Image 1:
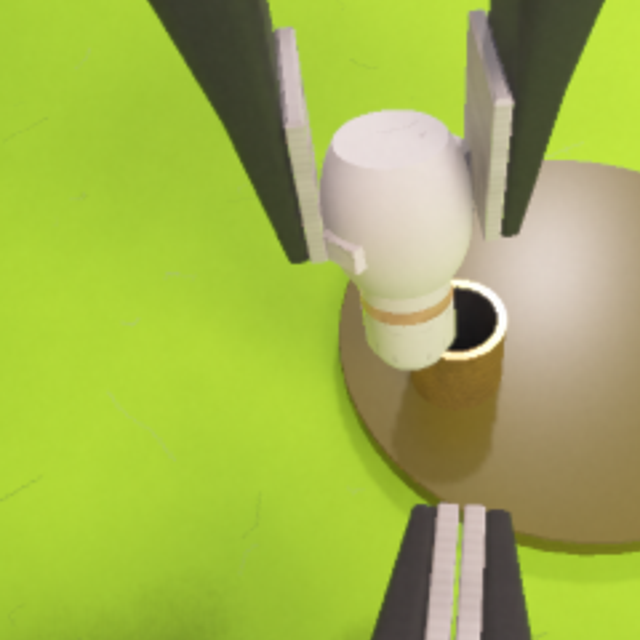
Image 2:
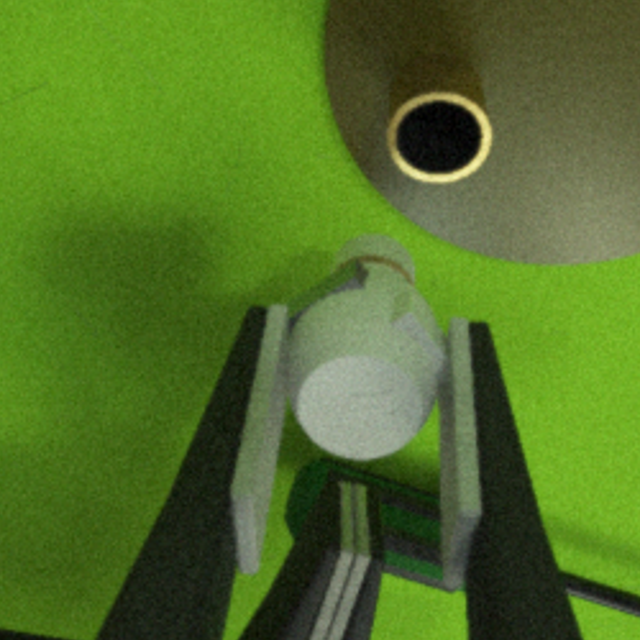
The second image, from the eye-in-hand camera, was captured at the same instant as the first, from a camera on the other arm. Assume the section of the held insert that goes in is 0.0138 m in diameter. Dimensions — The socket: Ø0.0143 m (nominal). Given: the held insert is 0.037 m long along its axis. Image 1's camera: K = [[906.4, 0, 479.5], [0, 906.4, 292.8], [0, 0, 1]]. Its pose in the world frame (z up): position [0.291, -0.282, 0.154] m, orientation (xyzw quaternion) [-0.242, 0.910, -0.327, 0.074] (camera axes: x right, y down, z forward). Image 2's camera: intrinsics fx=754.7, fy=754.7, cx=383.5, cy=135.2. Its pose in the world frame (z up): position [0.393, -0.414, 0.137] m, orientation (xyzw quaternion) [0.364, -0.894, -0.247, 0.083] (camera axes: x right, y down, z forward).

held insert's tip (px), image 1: (412, 345)
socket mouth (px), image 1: (456, 318)
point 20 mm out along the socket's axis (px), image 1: (457, 244)
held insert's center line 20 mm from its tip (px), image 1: (401, 243)
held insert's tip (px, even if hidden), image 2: (373, 262)
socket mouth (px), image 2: (439, 138)
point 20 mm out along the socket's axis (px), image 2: (443, 205)
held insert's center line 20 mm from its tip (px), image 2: (367, 329)
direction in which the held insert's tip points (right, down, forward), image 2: [0.03, -0.32, 0.95]
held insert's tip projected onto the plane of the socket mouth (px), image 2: (377, 208)
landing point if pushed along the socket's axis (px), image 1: (415, 399)

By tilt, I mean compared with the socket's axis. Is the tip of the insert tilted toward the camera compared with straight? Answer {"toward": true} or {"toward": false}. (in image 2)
{"toward": false}

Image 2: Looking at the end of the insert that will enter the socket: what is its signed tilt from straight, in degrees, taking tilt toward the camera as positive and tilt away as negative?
-12°

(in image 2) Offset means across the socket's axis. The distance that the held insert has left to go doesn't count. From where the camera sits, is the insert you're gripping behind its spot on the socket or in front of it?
Behind

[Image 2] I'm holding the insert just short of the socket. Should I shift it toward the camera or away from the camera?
I should shift it toward the camera.
